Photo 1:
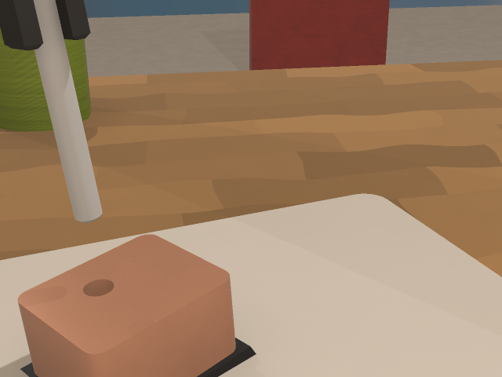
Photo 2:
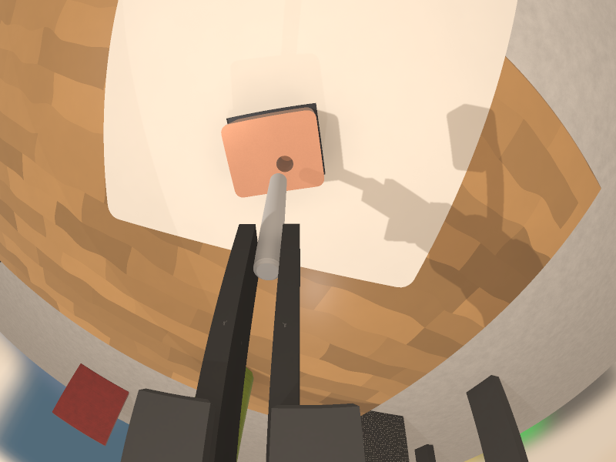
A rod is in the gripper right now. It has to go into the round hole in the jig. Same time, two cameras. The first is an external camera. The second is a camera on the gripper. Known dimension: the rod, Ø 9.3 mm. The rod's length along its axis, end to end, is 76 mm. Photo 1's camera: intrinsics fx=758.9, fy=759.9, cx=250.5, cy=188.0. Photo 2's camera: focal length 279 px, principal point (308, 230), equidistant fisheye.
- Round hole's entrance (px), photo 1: (98, 287)
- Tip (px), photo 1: (89, 218)
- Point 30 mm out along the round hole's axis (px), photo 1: (85, 211)
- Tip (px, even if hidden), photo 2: (278, 180)
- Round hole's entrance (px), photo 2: (284, 163)
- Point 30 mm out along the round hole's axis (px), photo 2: (281, 178)
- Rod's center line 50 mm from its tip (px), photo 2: (272, 228)
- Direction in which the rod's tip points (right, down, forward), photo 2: [-0.05, -0.53, 0.85]
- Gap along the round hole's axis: 26 mm
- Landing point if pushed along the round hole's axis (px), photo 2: (281, 167)
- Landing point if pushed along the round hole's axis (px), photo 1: (100, 282)
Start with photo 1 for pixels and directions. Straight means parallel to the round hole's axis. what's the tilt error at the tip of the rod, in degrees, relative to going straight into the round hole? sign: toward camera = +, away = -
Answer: +3°
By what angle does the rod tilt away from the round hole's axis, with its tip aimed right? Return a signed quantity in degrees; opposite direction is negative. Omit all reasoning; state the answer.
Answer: 3
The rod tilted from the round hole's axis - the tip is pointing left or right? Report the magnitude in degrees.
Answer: Right, 3 degrees
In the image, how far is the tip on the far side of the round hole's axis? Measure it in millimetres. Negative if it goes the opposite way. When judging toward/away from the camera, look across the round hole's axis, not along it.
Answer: 3
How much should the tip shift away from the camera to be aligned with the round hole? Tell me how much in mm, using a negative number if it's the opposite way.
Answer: -3
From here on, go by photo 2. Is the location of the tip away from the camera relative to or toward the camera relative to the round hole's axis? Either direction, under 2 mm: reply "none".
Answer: Away
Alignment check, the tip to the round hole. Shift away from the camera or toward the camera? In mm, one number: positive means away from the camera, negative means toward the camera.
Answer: -3
